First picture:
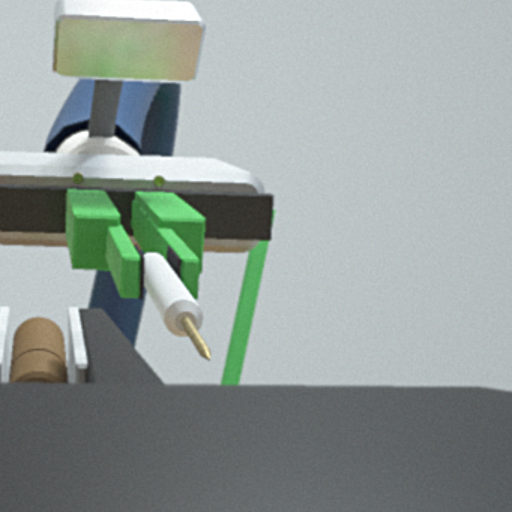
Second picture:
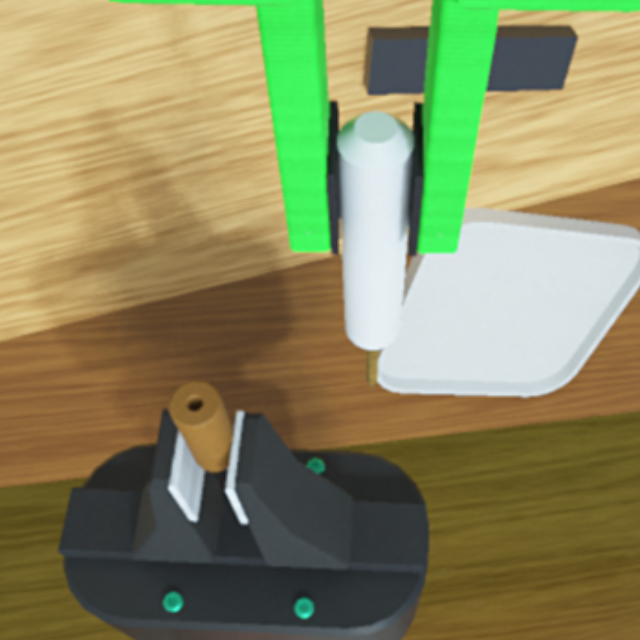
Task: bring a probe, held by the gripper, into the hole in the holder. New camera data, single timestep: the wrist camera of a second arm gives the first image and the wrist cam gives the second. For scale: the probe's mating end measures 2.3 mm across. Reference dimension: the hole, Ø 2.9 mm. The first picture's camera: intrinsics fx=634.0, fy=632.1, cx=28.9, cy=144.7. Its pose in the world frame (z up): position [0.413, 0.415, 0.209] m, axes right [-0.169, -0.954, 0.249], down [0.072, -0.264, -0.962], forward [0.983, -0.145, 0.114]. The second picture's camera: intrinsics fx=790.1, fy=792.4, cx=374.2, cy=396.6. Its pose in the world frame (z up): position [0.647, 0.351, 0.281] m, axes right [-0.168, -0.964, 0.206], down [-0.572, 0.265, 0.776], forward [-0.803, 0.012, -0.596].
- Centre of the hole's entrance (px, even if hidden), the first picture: (38, 341)
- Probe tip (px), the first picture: (209, 359)
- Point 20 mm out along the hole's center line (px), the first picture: (38, 305)
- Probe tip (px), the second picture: (371, 386)
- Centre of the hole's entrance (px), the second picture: (194, 403)
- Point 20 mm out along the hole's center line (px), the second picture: (170, 351)
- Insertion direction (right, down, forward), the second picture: [-0.01, 0.43, 0.90]
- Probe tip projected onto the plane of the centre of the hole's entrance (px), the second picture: (371, 390)
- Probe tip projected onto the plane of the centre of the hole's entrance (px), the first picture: (212, 363)

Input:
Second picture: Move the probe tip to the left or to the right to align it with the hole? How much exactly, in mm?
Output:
32.7 mm left

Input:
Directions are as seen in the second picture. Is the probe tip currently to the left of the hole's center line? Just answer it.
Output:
No
